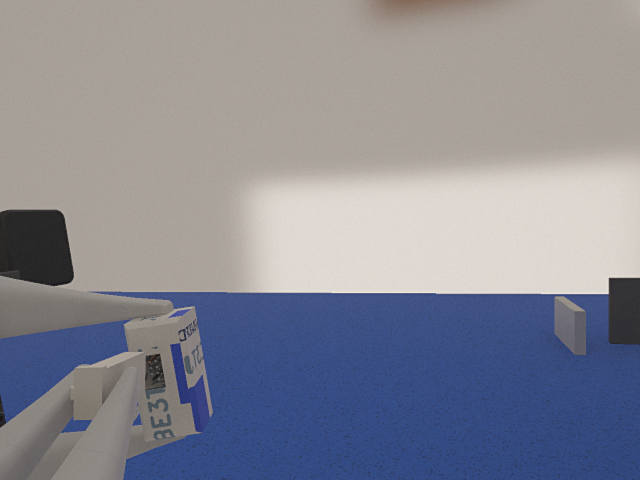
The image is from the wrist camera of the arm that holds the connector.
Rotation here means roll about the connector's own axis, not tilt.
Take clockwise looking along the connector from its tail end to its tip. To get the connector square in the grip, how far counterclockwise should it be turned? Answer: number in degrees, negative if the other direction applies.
-5

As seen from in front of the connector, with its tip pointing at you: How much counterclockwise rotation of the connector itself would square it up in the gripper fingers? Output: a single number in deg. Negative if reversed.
5

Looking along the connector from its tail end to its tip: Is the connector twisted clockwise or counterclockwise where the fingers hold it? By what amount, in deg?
5 degrees counterclockwise
